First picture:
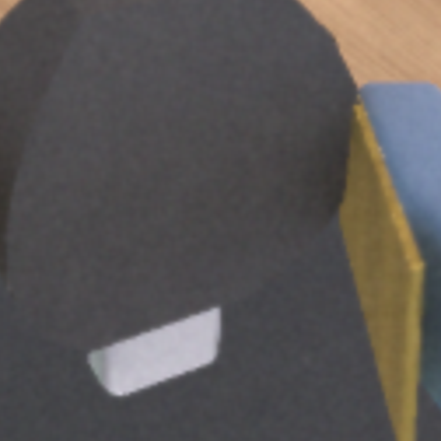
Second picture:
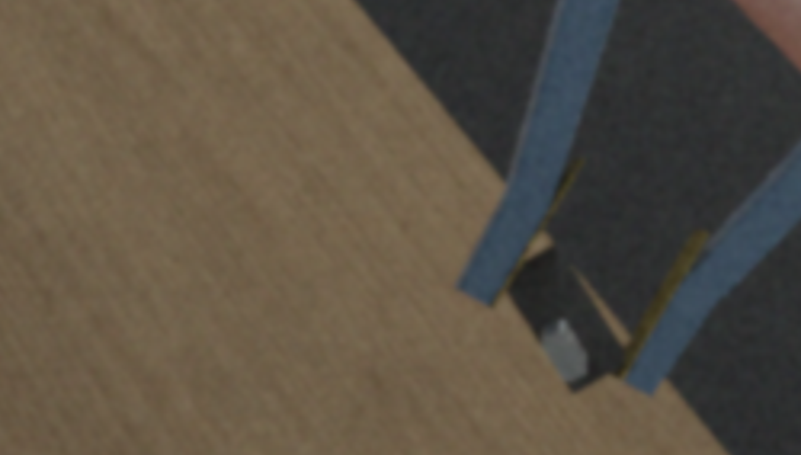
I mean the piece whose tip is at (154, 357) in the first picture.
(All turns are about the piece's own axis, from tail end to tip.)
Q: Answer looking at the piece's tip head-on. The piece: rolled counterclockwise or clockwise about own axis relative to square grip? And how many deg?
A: 27 degrees clockwise
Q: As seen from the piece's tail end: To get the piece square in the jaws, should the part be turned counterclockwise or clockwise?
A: clockwise
